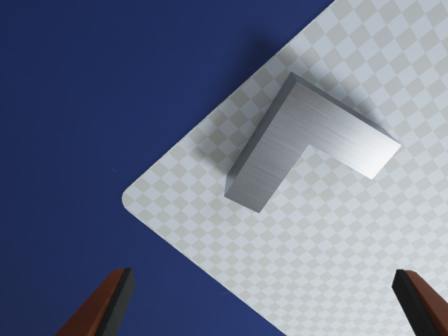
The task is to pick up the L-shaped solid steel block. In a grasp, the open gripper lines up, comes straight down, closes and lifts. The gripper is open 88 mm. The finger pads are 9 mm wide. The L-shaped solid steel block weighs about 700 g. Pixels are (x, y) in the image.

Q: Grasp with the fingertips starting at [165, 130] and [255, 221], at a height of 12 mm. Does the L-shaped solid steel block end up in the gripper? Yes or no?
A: No
